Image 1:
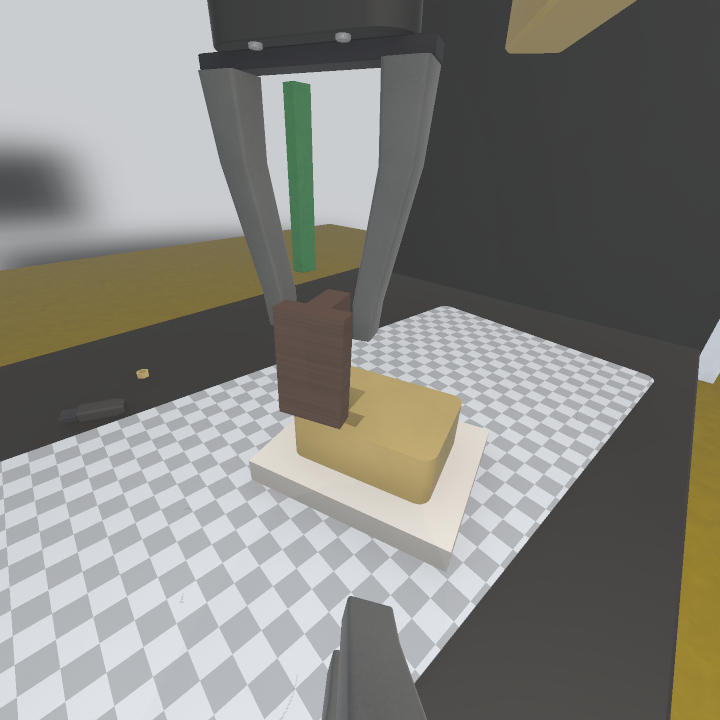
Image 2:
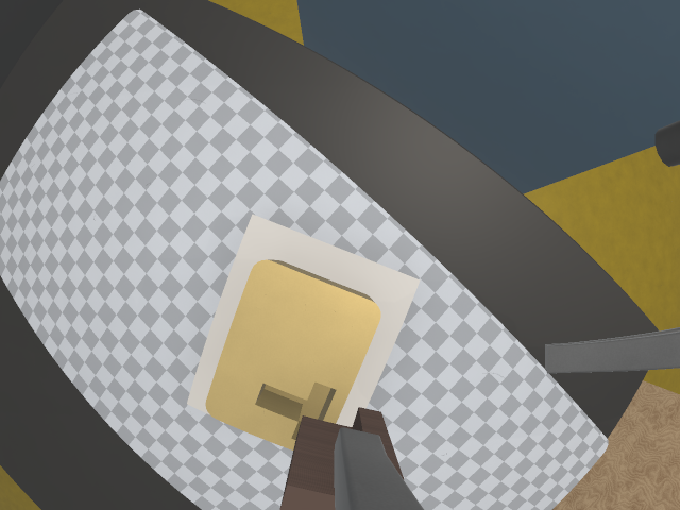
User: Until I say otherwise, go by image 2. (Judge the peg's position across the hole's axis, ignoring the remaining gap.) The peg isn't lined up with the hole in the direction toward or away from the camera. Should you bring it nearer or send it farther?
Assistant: Nearer

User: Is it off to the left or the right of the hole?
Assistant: right

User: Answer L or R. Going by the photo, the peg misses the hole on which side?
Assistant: R

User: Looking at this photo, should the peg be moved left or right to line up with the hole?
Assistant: It should be moved left.

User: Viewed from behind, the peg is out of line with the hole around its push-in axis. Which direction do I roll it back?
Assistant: Clockwise
